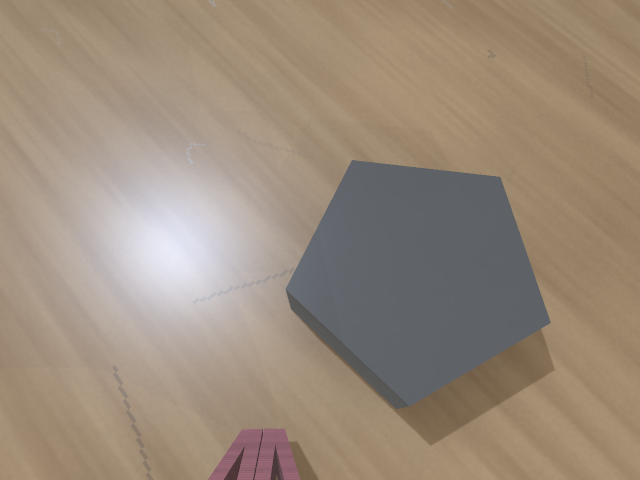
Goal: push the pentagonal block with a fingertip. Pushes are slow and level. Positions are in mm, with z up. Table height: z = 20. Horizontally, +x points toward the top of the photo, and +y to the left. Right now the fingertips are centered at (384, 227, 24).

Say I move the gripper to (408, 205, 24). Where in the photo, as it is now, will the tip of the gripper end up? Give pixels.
(385, 305)

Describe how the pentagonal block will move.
It slides along with almost no turn.
